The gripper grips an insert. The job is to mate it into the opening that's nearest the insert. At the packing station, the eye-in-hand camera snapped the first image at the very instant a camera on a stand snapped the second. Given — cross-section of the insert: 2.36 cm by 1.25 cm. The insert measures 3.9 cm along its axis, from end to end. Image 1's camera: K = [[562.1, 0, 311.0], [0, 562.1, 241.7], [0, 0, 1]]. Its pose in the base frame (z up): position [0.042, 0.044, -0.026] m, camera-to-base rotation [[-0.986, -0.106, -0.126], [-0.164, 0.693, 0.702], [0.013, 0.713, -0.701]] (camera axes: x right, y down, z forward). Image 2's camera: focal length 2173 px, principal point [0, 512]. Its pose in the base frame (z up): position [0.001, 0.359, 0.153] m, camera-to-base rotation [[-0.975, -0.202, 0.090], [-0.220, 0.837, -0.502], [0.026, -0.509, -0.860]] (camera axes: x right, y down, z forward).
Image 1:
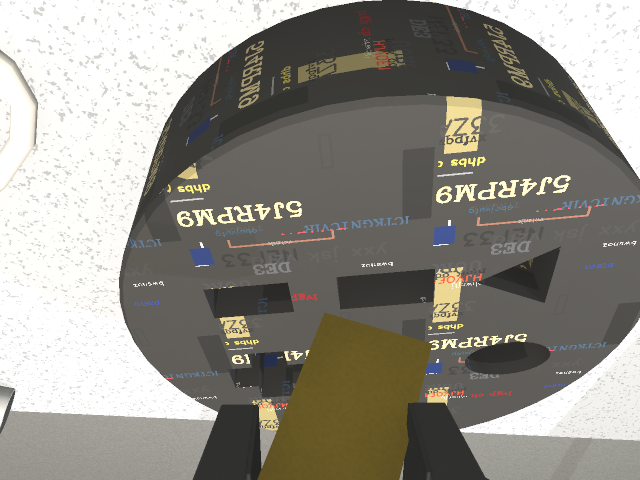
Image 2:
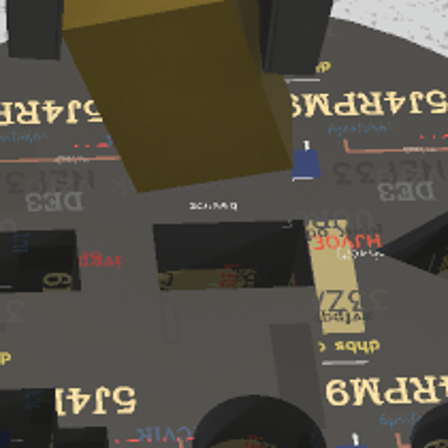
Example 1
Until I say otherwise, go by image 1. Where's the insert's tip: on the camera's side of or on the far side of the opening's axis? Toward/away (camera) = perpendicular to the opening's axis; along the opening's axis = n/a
camera's side
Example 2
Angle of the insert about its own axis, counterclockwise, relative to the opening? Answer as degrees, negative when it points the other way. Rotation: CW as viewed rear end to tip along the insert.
-7
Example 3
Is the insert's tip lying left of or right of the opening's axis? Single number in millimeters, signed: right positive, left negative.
-4
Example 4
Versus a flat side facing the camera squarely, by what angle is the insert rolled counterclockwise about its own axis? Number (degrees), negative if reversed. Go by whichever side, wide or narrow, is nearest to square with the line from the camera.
5
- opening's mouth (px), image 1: [385, 289]
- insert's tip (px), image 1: [374, 342]
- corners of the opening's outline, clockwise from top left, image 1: [336, 277], [435, 268], [433, 301], [340, 309]
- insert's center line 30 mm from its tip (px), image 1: [332, 475]
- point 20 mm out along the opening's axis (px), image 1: [395, 358]
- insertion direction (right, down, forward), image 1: [-0.01, -0.71, 0.70]
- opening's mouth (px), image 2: [232, 255]
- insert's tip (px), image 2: [214, 146]
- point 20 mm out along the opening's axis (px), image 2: [248, 172]
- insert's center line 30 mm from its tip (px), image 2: [161, 19]
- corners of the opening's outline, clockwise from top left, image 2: [152, 224], [303, 219], [314, 286], [159, 290]
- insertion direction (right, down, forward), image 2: [-0.03, 0.51, 0.86]
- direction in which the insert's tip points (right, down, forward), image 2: [0.32, 0.44, 0.84]
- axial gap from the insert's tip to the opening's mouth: 19 mm
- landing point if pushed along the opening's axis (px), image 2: [201, 227]
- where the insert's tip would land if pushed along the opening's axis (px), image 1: [367, 276]
